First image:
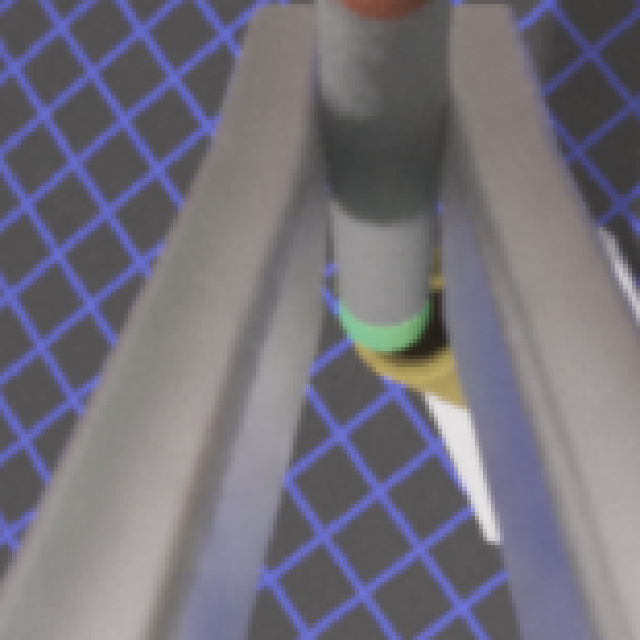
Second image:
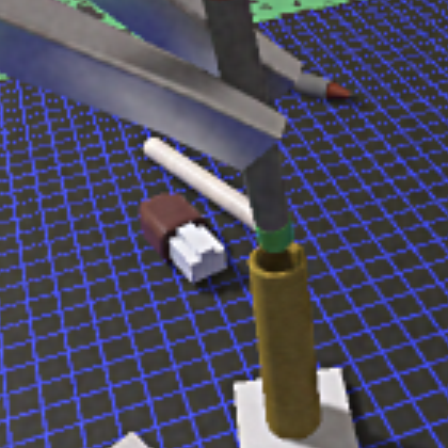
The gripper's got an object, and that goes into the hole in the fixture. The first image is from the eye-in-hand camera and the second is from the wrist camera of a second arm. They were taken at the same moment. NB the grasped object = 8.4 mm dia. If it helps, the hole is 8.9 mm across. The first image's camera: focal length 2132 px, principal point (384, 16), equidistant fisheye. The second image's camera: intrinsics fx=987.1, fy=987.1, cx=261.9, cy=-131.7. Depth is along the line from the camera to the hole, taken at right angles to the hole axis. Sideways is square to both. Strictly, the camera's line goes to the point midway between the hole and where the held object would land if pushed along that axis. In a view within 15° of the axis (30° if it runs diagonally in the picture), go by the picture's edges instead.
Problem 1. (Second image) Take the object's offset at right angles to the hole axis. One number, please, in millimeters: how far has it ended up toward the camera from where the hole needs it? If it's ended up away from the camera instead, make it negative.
-1.6 mm

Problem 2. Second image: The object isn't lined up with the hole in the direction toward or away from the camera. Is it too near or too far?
Too far

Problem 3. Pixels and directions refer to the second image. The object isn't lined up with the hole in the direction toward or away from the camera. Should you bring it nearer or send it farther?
Nearer

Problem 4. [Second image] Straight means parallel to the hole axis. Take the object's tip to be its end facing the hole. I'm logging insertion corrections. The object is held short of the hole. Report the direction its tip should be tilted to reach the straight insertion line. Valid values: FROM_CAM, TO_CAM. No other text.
TO_CAM

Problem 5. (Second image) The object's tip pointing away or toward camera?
away

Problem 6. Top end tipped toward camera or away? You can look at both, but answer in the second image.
toward

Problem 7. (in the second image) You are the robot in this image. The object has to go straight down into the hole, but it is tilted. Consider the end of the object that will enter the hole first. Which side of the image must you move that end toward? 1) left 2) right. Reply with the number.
1
